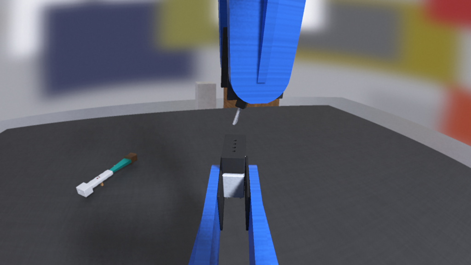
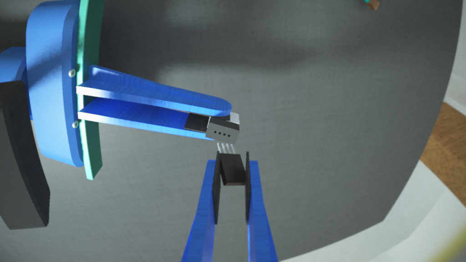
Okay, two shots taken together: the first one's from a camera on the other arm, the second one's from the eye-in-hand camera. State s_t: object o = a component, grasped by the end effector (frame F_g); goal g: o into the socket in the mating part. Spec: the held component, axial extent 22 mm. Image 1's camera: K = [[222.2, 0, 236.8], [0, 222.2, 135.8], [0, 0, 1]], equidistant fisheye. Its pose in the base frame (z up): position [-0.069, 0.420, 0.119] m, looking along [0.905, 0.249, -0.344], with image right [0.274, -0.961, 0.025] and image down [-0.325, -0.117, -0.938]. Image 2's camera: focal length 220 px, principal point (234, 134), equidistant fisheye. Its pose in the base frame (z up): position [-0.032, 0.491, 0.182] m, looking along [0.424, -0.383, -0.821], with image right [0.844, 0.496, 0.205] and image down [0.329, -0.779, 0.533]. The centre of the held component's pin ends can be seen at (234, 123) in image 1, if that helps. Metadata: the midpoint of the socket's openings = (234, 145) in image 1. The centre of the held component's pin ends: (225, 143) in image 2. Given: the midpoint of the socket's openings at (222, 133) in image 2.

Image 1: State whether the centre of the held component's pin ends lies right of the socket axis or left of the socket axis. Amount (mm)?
0.2 mm right
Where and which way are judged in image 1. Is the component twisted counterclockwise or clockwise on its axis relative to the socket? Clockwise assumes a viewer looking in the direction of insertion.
clockwise
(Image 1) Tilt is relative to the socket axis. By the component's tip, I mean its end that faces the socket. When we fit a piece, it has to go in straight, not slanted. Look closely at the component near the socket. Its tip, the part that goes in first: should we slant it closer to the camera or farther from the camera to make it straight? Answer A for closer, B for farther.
B
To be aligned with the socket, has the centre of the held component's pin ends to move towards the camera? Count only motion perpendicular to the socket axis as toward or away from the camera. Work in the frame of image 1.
yes
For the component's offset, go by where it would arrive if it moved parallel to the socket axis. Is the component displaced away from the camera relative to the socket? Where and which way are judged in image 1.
Yes
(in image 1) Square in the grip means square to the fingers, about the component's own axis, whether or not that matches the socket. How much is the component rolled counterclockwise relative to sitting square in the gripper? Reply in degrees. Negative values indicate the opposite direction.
-27.2
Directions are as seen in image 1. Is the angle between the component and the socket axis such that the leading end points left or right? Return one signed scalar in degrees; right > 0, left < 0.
-20.5
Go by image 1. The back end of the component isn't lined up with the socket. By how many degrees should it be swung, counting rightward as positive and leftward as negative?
-20.5°
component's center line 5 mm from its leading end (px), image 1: (239, 111)
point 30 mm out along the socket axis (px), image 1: (233, 73)
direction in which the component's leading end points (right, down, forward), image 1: [-0.34, 0.92, 0.19]
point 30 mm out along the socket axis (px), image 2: (218, 168)
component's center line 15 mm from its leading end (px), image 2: (232, 170)
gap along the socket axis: 9.1 mm
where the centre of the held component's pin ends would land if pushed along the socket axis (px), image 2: (225, 135)
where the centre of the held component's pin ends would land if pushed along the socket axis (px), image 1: (234, 142)
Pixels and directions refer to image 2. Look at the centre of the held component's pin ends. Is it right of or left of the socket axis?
right
